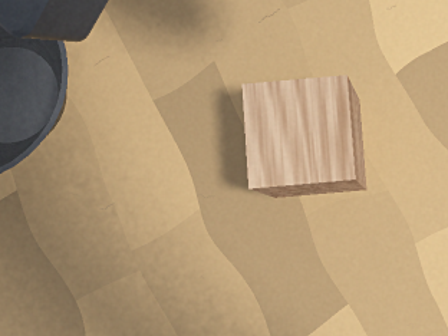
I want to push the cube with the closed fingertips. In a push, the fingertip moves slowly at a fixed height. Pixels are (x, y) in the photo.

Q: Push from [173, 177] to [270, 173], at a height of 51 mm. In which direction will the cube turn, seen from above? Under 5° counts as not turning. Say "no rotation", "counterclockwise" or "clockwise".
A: counterclockwise
